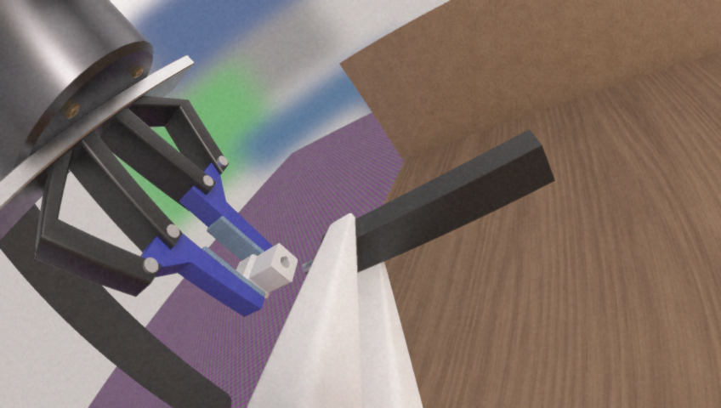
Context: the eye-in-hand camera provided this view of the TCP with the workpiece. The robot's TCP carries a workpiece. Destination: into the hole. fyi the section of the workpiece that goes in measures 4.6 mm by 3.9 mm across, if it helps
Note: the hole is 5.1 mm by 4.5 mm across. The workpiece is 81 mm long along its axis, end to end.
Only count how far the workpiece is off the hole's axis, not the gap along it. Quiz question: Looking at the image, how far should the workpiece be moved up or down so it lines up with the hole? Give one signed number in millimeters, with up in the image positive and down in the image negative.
+5.5 mm

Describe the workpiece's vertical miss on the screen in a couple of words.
Too far down

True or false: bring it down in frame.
False

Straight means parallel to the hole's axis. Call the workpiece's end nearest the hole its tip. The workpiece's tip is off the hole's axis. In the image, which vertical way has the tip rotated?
Up

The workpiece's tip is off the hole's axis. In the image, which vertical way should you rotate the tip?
Down

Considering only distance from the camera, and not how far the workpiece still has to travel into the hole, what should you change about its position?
Move it farther from the camera

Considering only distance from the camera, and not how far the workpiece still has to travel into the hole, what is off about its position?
It is too close to the camera
